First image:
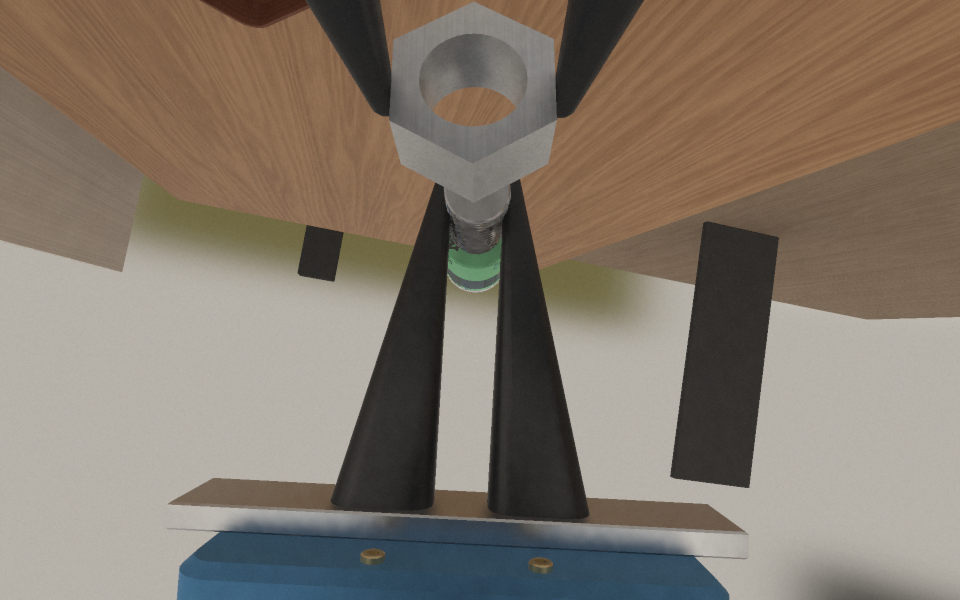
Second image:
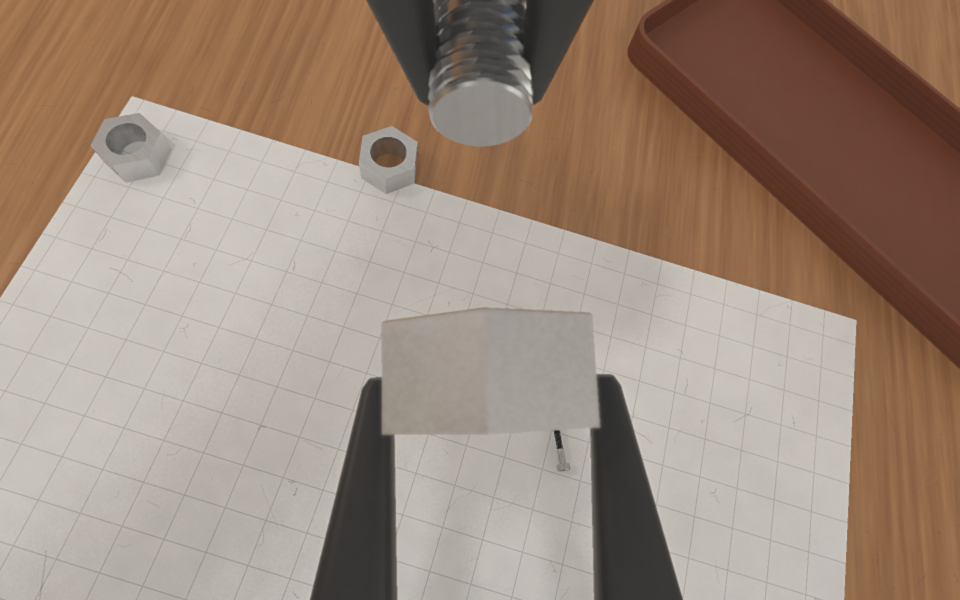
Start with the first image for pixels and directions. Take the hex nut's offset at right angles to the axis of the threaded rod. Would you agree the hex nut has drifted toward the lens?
No

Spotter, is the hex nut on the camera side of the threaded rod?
No

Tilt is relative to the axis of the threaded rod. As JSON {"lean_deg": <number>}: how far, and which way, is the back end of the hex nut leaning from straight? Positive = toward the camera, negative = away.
{"lean_deg": -10}

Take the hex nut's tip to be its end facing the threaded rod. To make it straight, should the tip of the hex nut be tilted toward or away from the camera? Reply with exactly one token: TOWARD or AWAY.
AWAY

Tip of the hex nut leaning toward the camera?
Yes

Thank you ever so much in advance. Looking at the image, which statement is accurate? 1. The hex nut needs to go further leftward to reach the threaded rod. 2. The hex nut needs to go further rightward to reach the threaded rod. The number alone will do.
2
